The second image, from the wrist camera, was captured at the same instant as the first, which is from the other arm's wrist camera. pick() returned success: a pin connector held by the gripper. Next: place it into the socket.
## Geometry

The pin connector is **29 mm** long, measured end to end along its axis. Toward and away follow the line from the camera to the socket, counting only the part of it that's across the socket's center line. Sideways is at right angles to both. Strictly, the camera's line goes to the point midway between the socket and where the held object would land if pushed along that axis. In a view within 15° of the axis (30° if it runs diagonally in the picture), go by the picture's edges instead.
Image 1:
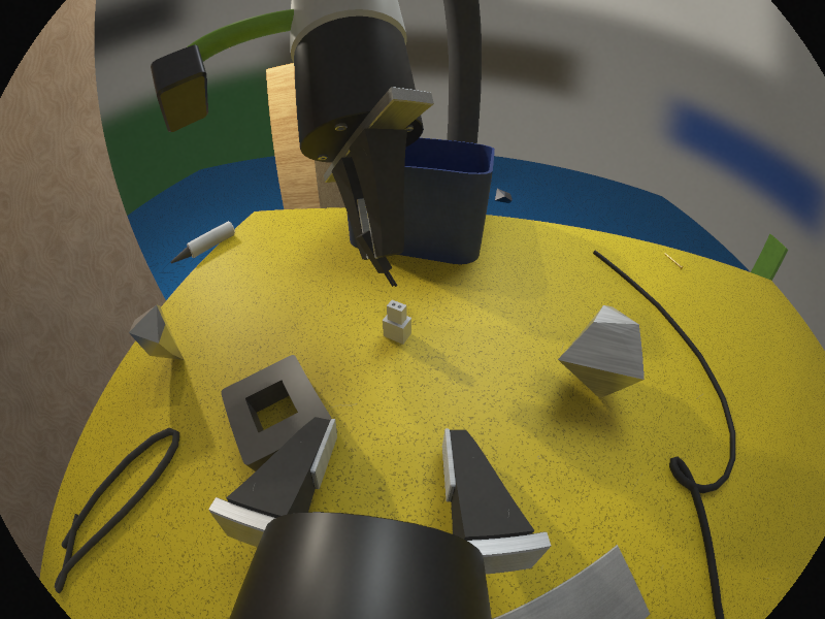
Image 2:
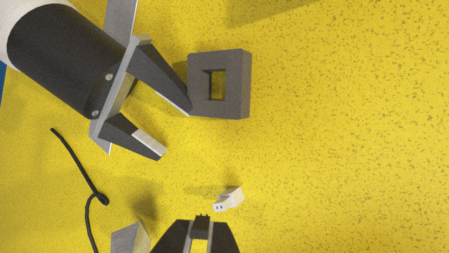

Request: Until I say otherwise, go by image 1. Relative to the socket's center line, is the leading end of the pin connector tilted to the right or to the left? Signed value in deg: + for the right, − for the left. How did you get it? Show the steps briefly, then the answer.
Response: Leading end at [394, 285]
20 mm back along its center line: [372, 250]
If it were straight, that would be at [394, 249]
The difference has a component of 21.7 px to the left
At about 2.22 px/mm, that's 21.7 / 2.22 = 9.8 mm
Its back end leans asin(9.8 / 20) = 29° that way, so its leading end points to the right
=> +29
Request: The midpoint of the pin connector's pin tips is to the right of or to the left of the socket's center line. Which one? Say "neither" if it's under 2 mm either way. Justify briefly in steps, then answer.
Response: Leading end at [394, 285], socket at [396, 305]
Gap along the axis ≈ 14.2 mm
Pushed straight in, it lands at [395, 307]
Its miss has a component of 1.3 px to the left
Scale that way ≈ 1.95 px/mm
Offset = 1.3 / 1.95 = 0.7 mm
=> neither
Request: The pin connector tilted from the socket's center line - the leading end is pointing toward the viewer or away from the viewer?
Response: toward
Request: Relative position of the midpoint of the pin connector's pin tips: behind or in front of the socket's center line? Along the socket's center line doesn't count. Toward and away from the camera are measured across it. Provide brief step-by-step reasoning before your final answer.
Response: Image 1: leading end at [394, 285], socket at [396, 305]
Image 2: leading end at [204, 214], socket at [218, 207]
Let g be the gap along the axis, d the offset away from image 1's camera, and s the offset to the right in image 1
s ≈ -0.7 mm
In image 1 it looks 9.4 mm out along the axis: 0.75 g + 0.66 d = 9.4
In image 2 it looks -1.9 mm across the axis (down is positive): 0.99 d + 0.17 s = -1.9
Solving: g = 14.1 mm, d = -1.8 mm
=> in front
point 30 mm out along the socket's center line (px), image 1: [395, 255]
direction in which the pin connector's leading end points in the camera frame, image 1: [0.48, 0.79, 0.37]
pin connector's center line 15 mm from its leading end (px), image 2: [201, 223]
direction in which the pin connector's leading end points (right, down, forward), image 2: [-0.02, 0.09, 1.00]
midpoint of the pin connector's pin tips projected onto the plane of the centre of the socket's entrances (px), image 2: [217, 204]
